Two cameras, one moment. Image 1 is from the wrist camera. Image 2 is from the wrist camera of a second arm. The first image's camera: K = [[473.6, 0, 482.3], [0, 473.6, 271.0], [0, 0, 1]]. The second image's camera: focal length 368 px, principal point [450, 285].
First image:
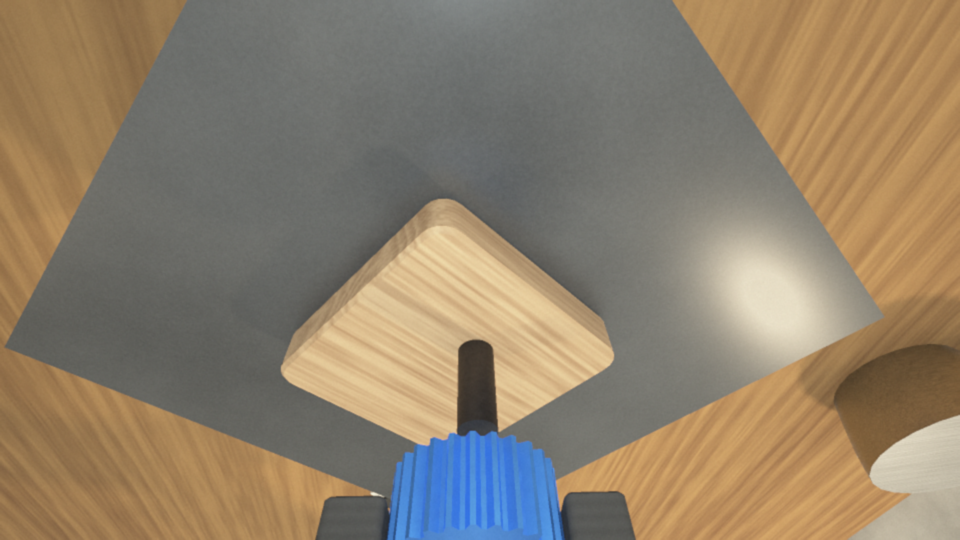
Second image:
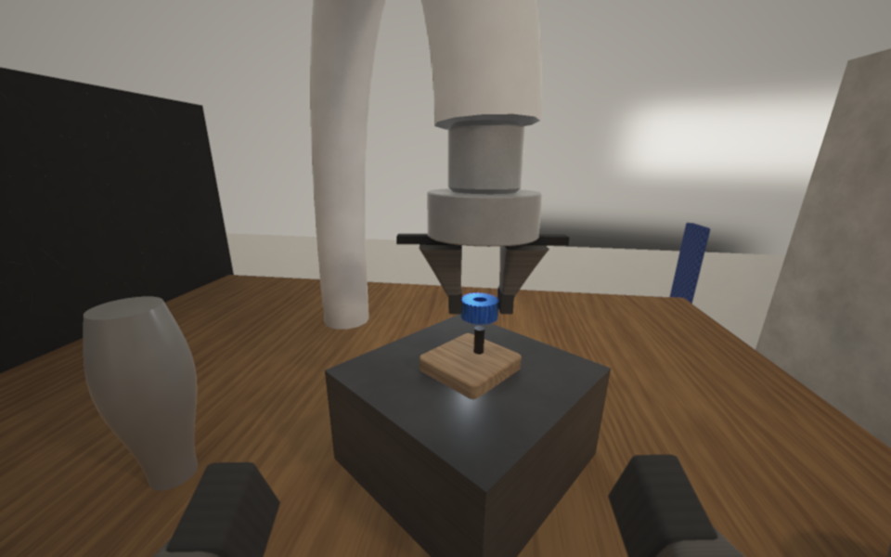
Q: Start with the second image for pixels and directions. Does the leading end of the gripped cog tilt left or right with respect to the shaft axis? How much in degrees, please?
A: 0 degrees

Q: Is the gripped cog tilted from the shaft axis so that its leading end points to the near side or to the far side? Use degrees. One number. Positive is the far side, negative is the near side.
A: 0
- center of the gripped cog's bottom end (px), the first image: [474, 476]
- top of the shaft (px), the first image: [477, 432]
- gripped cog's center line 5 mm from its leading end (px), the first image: [474, 506]
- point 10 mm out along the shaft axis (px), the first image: [478, 484]
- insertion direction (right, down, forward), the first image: [-0.03, -0.62, 0.78]
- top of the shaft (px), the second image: [479, 328]
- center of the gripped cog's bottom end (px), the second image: [479, 317]
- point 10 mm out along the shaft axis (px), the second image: [480, 315]
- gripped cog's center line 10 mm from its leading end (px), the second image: [479, 304]
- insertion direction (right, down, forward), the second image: [-0.02, 0.95, 0.33]
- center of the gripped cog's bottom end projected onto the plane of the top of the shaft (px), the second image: [478, 328]
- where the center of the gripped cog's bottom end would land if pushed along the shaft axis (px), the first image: [473, 431]
